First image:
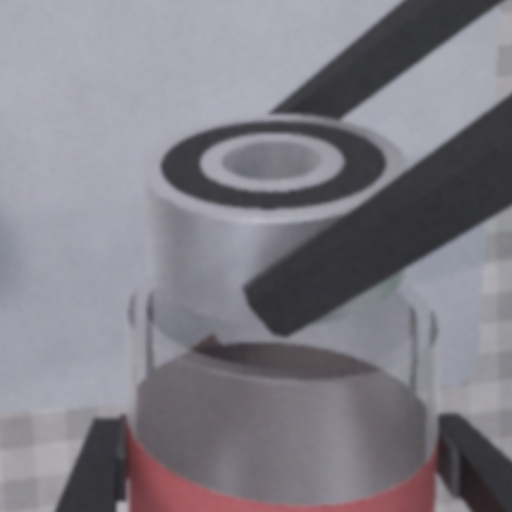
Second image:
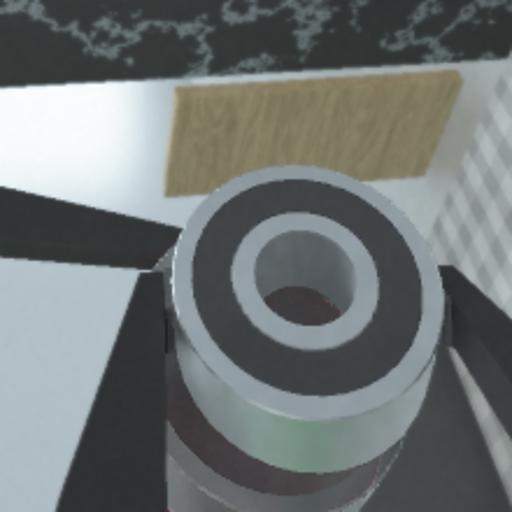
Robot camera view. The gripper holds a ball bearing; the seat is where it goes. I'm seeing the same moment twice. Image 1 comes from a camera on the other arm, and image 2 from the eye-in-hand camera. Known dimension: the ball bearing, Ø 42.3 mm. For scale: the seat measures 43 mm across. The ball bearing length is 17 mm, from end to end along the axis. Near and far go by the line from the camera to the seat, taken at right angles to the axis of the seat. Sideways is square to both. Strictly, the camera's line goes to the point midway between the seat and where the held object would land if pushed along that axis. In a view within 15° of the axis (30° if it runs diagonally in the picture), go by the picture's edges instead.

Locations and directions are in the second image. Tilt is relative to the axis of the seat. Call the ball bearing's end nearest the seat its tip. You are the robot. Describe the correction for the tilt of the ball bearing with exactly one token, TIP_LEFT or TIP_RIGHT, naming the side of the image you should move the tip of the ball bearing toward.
TIP_LEFT
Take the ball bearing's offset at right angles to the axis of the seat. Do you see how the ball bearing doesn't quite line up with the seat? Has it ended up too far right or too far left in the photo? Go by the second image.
It's ended up too far right.
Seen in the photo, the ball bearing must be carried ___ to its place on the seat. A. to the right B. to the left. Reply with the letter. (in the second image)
B
